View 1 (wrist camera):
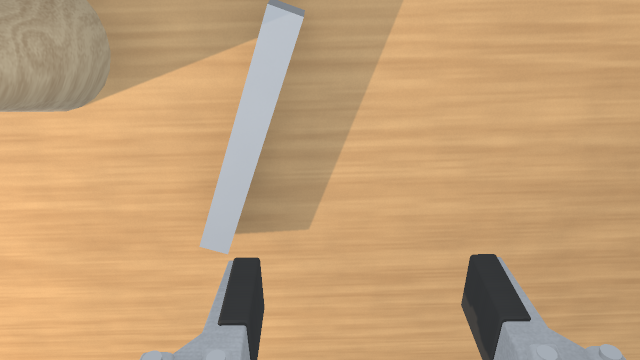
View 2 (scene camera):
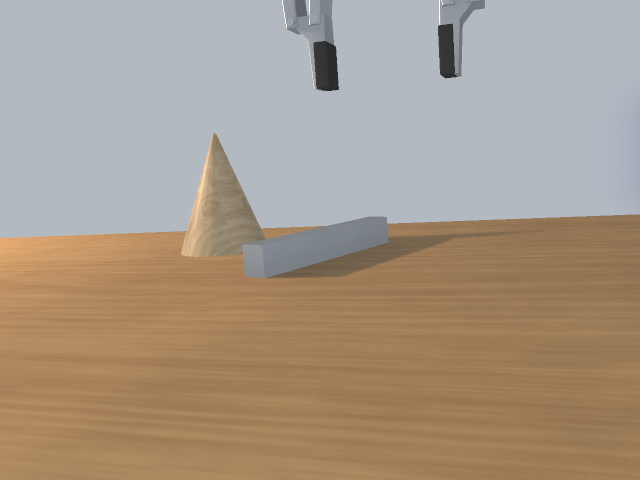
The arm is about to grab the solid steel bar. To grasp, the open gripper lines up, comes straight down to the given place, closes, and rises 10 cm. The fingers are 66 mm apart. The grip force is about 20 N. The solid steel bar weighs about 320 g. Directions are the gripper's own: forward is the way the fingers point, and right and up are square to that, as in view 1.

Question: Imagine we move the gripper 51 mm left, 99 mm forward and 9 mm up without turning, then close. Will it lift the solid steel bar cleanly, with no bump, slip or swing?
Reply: Yes

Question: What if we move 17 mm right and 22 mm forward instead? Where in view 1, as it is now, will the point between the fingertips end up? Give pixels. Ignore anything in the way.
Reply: (403, 240)

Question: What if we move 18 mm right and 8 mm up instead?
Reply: (422, 262)
